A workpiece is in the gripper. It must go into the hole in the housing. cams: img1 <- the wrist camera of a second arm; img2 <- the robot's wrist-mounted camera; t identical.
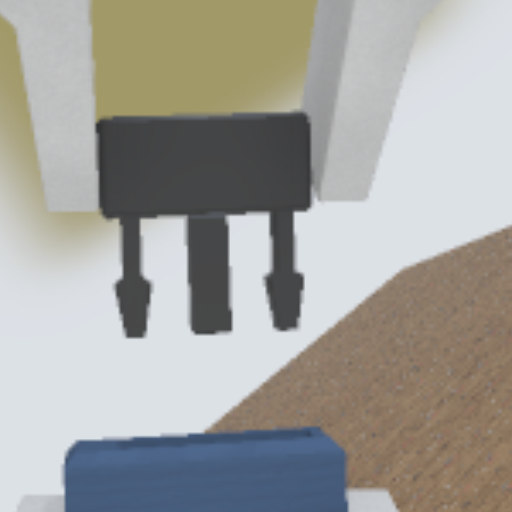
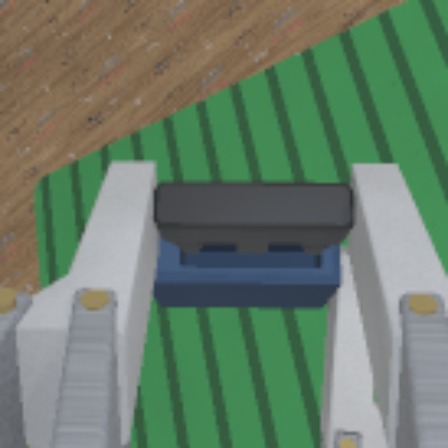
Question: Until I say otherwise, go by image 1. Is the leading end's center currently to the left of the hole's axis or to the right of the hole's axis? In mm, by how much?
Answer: 0.0 mm
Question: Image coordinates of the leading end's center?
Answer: [211, 332]
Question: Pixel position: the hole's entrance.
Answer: [215, 438]
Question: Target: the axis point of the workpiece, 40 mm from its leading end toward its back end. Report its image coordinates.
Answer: [202, 131]
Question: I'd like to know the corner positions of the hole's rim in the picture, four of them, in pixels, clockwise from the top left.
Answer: [118, 440], [306, 429], [314, 436], [118, 448]
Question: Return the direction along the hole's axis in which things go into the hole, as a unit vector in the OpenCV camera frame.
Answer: [0.04, 1.00, 0.04]
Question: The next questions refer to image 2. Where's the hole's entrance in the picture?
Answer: [251, 253]
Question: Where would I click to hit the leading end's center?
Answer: [251, 239]
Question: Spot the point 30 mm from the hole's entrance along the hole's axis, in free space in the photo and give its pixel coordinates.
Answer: [252, 233]
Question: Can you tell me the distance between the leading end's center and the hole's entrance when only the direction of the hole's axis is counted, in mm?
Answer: 21.4 mm
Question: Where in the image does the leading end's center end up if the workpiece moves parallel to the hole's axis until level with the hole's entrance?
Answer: [251, 253]
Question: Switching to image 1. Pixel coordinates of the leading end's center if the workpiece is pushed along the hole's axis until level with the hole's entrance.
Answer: [215, 438]
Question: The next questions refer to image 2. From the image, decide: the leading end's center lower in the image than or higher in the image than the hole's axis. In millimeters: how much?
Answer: 0.0 mm
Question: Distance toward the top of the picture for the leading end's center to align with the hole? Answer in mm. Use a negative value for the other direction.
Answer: 0.0
